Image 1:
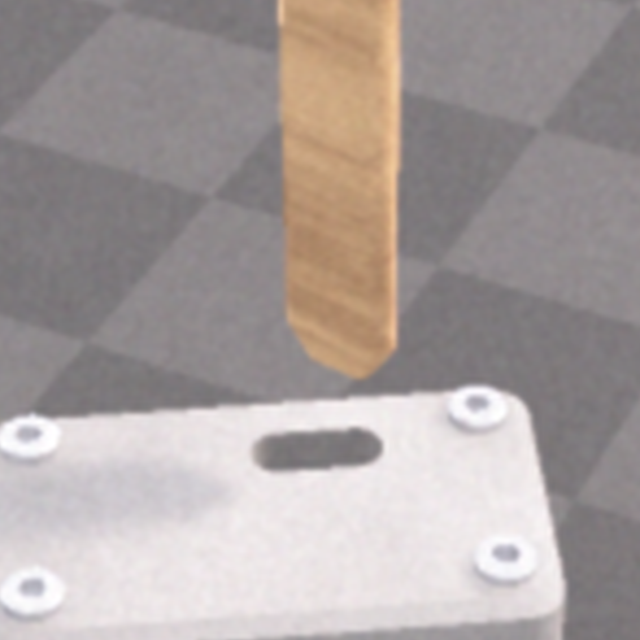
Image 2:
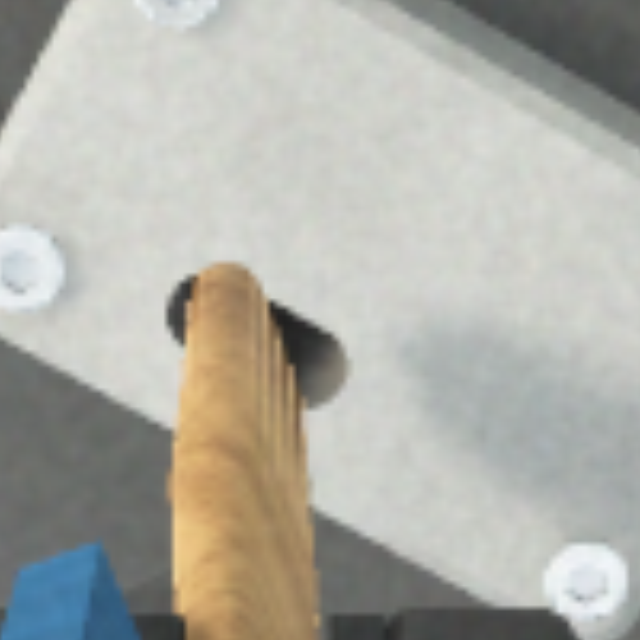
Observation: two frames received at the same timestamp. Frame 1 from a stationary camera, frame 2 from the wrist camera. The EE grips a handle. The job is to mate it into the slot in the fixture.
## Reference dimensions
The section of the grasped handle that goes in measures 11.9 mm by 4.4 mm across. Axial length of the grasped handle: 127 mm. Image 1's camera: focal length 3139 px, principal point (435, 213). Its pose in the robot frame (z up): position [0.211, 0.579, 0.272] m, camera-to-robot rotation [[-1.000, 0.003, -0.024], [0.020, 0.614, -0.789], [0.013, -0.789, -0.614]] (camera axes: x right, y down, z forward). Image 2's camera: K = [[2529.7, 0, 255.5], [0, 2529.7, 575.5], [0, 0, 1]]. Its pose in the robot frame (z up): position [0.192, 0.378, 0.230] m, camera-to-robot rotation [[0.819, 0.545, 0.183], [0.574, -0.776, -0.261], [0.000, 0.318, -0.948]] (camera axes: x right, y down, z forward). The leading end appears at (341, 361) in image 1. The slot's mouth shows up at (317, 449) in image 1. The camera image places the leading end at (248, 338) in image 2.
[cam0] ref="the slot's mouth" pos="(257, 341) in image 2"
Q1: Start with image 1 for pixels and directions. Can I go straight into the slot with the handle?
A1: Not yet. Turn the handle 40 degrees counterclockwise, as seen from its tail end. Shift the handle 2.4 mm left and 2.5 mm farther from the camera. Then push it straight in.
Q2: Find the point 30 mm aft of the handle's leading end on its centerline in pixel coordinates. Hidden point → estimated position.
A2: (339, 109)
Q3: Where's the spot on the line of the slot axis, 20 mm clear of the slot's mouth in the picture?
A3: (314, 294)
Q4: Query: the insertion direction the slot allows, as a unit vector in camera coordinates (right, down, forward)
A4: [-0.01, 0.79, 0.61]
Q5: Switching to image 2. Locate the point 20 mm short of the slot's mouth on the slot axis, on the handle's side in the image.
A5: (257, 416)
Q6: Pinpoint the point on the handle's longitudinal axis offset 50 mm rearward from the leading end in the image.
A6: (244, 596)
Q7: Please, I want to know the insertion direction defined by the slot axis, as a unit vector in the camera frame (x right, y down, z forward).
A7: [0.00, -0.32, 0.95]
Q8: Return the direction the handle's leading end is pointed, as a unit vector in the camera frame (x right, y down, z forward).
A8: [0.00, -0.32, 0.95]
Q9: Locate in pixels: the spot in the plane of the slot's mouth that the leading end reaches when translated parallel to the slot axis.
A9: (248, 292)
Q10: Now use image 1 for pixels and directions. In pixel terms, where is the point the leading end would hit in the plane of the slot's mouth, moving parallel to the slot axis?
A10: (341, 466)
